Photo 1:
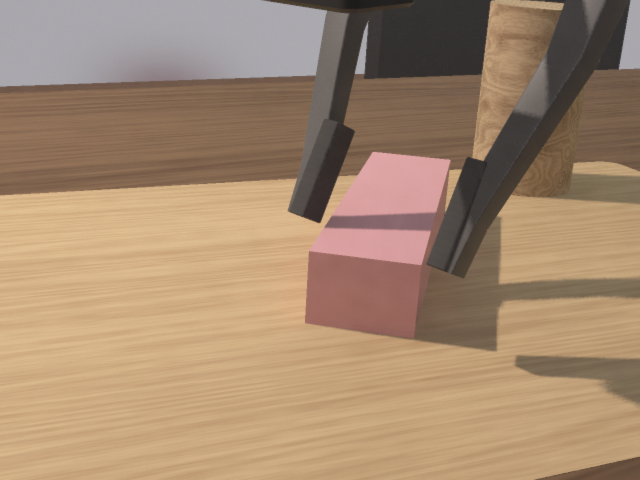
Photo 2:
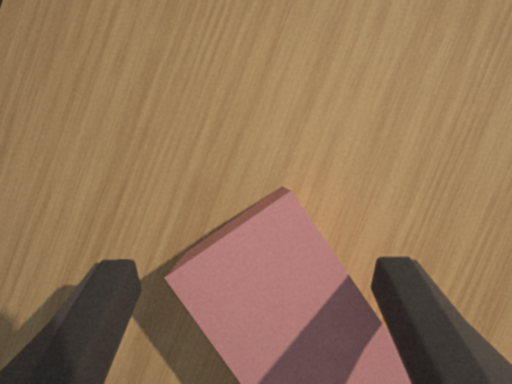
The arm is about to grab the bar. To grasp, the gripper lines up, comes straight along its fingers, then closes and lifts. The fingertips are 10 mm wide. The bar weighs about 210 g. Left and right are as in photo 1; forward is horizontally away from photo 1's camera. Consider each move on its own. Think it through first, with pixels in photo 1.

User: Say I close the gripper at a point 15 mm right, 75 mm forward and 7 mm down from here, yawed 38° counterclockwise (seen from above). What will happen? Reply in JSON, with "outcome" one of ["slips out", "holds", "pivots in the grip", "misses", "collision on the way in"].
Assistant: Open fingertips: [323, 197] and [459, 210]
Their height above the table: 26 mm
Way in: clear.
The fingers overlap it by 8 mm from their tips.
Width at the pads: 44 mm
Once gripped, the pads press on it head-on.
Weight: about 210 g
Center of mass: [389, 228]
The pads can hold that.
Answer: {"outcome": "holds"}

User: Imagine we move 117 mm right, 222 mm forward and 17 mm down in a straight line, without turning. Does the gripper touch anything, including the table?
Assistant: Path of the gripper's tip: [369, 242] to [529, 161]
Height above the table: 33 mm to 15 mm
After 10 mm, a finger hits the bar at [332, 215].
Answer: Yes.

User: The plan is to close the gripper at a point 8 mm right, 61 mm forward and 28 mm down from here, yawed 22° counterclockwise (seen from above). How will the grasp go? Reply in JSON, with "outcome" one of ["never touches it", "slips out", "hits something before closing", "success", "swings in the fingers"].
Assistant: Open fingertips: [311, 242] and [440, 269]
Their height above the table: 5 mm
Way in: clear.
The fingers overlap it by 31 mm from their tips.
Width at the pads: 48 mm
Once gripped, the pads press on it about 10° from head-on.
Weight: about 210 g
Center of mass: [389, 228]
The pads can hold that.
Answer: {"outcome": "success"}

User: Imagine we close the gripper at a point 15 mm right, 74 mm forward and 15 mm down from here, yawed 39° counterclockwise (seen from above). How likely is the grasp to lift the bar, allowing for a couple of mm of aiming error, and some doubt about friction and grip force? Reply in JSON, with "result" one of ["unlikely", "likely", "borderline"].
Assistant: Open fingertips: [321, 215] and [457, 227]
Their height above the table: 18 mm
Way in: clear.
The fingers overlap it by 17 mm from their tips.
Width at the pads: 45 mm
Once gripped, the pads press on it about 5° from head-on.
Weight: about 210 g
Center of mass: [389, 228]
The pads can hold that.
Answer: {"result": "likely"}

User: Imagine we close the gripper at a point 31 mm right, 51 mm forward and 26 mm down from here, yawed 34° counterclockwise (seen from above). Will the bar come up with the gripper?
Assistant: Open fingertips: [356, 252] and [497, 270]
Their height above the table: 7 mm
Way in: a finger hits the bar at [362, 194].
Answer: No

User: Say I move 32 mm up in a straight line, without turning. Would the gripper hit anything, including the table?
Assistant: Path of the gripper's tip: [369, 242] to [375, 165]
Height above the table: 33 mm to 65 mm
Nothing is in the way.
Answer: No.
